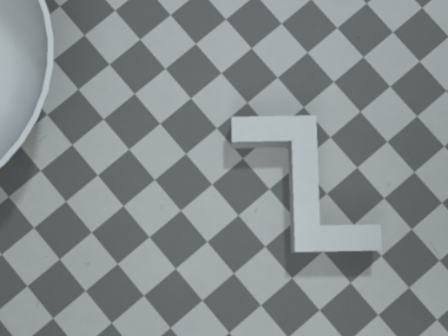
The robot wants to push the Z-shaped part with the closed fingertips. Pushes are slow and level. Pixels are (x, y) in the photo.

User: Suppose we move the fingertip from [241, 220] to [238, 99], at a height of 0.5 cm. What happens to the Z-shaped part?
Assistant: It slides, and turns clockwise by about 25° (seen from above).
